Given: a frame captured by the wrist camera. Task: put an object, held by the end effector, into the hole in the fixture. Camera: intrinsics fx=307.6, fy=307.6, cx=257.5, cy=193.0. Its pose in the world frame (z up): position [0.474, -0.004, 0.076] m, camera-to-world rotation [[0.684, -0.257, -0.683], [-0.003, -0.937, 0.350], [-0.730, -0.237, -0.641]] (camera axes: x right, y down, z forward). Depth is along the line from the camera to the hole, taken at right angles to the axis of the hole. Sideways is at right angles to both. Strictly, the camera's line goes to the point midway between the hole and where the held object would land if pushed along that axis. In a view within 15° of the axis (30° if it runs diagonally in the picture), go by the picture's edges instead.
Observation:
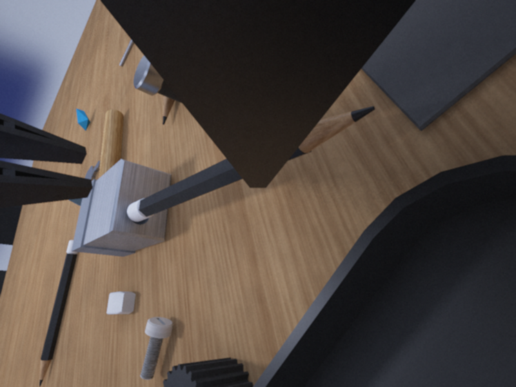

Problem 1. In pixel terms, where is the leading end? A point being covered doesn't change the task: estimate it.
[135, 212]
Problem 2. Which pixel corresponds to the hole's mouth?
[139, 214]
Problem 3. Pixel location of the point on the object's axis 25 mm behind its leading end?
[161, 201]
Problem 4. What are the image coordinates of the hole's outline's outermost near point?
[131, 219]
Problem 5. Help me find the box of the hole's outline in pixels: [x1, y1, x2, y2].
[129, 205, 149, 224]
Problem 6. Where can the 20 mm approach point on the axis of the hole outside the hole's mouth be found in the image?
[157, 206]
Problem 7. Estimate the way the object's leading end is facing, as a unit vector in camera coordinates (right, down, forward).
[-0.72, 0.24, 0.65]
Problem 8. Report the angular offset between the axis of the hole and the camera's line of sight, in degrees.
26
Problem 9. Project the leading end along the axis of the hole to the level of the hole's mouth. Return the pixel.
[134, 213]
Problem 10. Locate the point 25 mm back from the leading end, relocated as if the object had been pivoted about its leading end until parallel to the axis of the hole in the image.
[158, 200]
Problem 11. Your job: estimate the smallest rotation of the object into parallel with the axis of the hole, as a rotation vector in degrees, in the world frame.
[0, -3, 0]
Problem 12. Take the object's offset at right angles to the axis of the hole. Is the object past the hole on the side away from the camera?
No
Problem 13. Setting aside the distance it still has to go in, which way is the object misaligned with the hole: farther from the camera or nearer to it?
Nearer
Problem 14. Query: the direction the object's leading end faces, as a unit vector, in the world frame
[-1.00, 0.00, 0.05]
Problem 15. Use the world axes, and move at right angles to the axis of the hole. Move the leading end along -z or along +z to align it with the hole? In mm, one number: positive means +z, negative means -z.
-3.0
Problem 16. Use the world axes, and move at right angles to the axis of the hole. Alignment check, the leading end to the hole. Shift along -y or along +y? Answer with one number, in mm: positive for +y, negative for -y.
-0.2
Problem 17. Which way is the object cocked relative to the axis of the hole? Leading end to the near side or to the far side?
Near side
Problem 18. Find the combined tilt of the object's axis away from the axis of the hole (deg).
3
